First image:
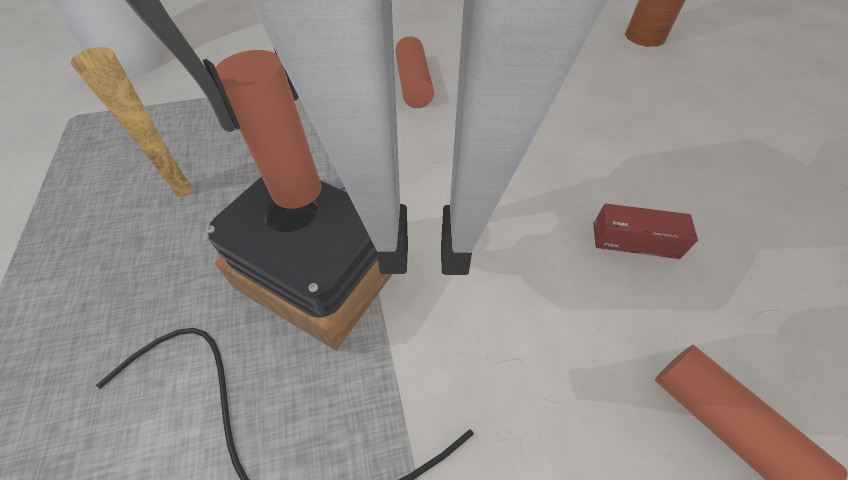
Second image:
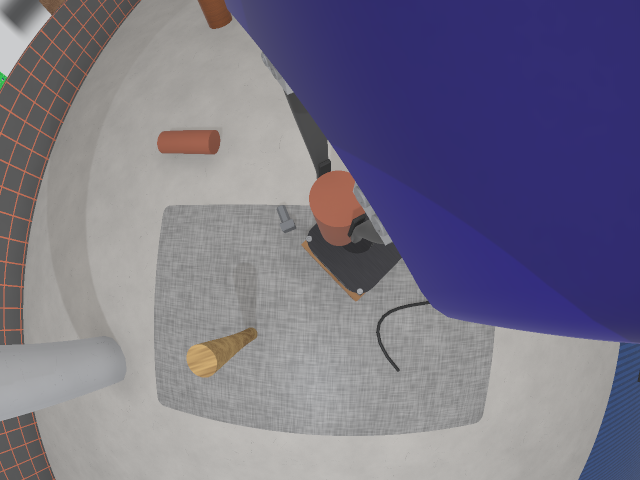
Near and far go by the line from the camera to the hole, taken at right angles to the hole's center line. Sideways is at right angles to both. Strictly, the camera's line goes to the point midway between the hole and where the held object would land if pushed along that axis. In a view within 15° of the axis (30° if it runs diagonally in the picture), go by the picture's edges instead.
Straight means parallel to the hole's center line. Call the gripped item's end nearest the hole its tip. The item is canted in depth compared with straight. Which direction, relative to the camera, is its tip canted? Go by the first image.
Toward the camera

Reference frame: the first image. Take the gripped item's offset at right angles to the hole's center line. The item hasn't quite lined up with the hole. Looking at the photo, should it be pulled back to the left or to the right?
It should be pulled back to the left.

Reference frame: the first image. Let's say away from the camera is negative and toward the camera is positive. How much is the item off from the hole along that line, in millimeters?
-13.9 mm

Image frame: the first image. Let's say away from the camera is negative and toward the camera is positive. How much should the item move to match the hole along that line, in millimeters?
+13.9 mm

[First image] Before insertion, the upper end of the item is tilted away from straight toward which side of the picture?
Left
